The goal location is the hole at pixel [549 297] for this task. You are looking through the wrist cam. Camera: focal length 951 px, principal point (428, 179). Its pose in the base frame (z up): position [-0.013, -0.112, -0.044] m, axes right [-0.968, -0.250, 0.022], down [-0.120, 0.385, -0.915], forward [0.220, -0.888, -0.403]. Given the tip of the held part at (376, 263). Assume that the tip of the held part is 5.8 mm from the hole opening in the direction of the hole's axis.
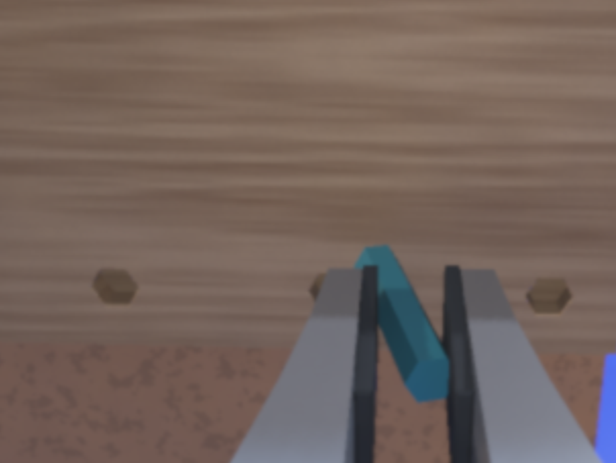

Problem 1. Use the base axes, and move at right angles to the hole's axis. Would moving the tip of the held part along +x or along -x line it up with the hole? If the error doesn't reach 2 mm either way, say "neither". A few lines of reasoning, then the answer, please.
Move right ≈ 30.0 mm, along [-0.97, -0.24, 0.09]
Move farther from the camera ≈ 12.0 mm, along [-0.09, -0.02, -1.00]
x: 30.0 × -0.97 + 12.0 × -0.09 = -30.2 mm
So: -x

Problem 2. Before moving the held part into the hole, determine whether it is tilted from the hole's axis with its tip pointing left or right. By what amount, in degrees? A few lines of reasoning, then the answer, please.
Tip at (376, 263)
30 mm back along its center line: (423, 362)
If it were straight, that would be at (364, 365)
The difference has a component of 57.9 px right
At about 6.96 px/mm, that's 57.9 / 6.96 = 8.3 mm
Its rear end leans asin(8.3 / 30) = 16° that way, so its tip points left
So: 16° left

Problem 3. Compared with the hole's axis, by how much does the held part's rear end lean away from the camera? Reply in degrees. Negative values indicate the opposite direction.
+2

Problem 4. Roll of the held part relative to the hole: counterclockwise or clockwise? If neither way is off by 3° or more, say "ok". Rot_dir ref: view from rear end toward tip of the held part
ok

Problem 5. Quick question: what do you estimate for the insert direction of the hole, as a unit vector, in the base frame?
[0.25, -0.97, 0.00]

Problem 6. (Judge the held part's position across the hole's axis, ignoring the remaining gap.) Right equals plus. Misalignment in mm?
-30.0 mm

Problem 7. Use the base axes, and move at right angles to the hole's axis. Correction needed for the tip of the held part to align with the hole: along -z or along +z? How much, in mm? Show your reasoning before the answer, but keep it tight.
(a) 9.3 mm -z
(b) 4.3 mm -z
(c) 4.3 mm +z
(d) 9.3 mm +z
Move right ≈ 30.0 mm, along [-0.97, -0.24, 0.09]
Move farther from the camera ≈ 12.0 mm, along [-0.09, -0.02, -1.00]
z: 30.0 × 0.09 + 12.0 × -1.0 = -9.3 mm
So: a

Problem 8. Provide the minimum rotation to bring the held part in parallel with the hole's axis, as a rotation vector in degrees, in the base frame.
[0, 0, -16]

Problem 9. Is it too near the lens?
Yes

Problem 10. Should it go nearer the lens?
No

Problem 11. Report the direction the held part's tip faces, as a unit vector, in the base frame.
[0.51, -0.86, 0.00]

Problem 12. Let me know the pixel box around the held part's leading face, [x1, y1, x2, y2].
[354, 244, 397, 282]

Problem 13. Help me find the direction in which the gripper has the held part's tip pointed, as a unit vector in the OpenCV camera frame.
[-0.27, -0.40, 0.88]

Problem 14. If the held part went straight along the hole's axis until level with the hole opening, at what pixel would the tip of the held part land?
(378, 248)

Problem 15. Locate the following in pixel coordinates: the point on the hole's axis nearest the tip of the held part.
(552, 314)
